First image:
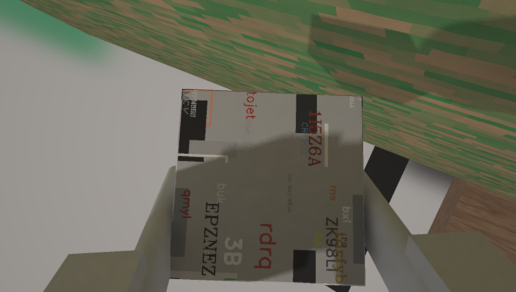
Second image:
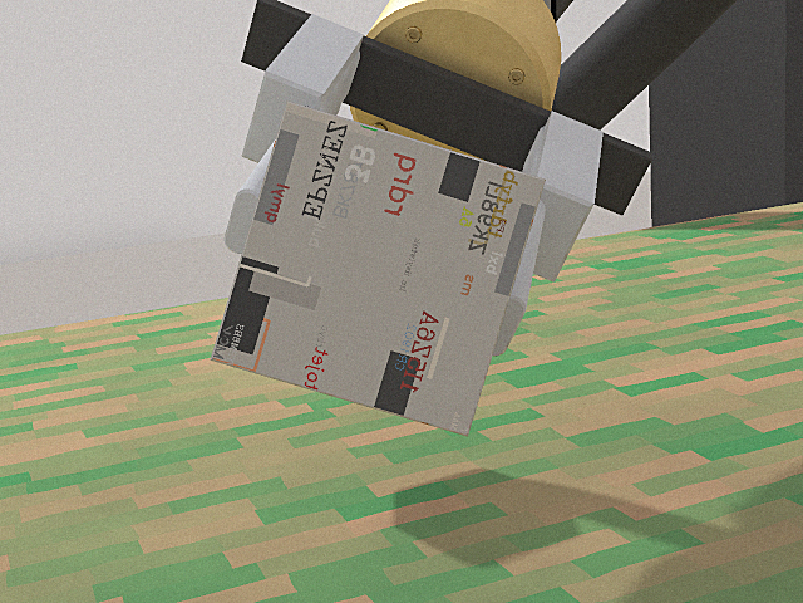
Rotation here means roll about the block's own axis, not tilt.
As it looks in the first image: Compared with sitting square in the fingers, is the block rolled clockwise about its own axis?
yes
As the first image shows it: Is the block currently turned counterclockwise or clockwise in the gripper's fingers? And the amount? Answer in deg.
clockwise, 5°
